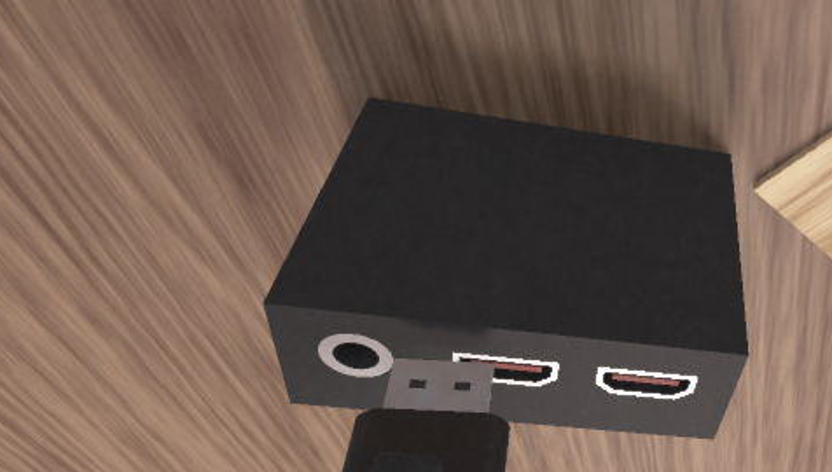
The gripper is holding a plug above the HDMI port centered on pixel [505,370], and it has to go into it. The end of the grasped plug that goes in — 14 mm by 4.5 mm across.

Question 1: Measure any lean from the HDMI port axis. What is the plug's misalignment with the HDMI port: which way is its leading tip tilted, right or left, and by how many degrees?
Left, 3 degrees
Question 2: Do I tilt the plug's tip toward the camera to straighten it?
No.
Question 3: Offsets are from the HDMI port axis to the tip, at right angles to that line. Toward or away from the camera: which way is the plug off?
Toward the camera
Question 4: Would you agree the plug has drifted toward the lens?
Yes
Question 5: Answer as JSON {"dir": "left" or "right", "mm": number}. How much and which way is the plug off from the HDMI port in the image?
{"dir": "left", "mm": 8.9}
